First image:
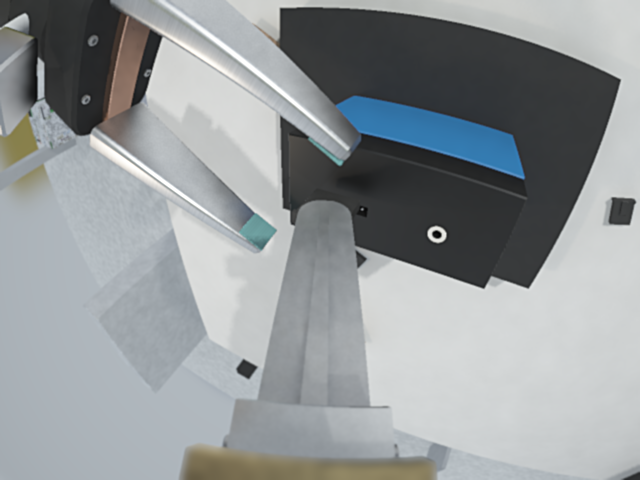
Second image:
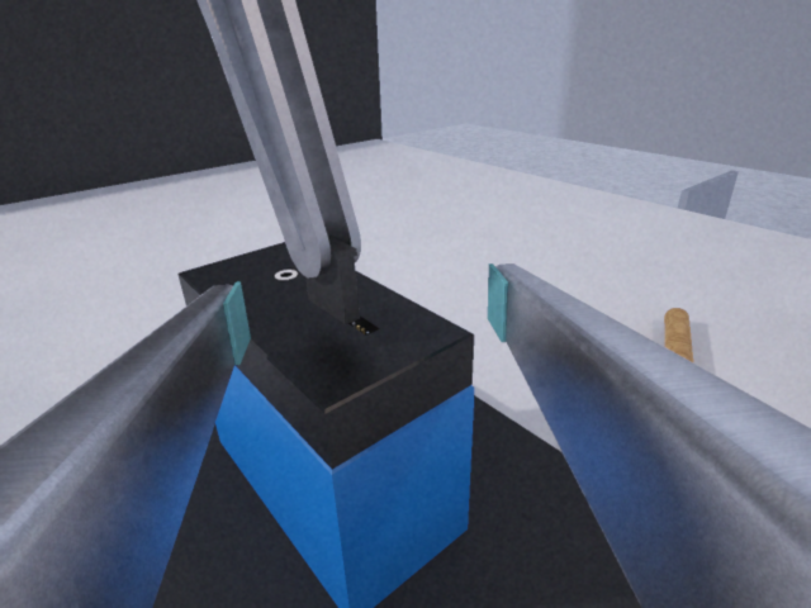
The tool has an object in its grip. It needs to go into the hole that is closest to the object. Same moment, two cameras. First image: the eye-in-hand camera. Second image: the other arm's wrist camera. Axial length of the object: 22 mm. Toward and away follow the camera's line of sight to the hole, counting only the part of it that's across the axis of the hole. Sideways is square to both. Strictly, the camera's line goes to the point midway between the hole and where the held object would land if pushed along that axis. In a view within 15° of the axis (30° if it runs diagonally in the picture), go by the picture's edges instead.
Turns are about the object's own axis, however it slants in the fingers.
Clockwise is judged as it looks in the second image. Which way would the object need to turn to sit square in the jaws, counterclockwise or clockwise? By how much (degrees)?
0°

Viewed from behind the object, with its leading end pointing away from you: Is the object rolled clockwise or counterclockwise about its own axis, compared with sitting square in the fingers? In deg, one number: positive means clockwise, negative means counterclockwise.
0

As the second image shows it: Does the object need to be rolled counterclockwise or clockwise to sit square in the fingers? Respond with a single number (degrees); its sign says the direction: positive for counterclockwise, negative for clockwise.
0

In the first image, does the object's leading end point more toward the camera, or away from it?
away
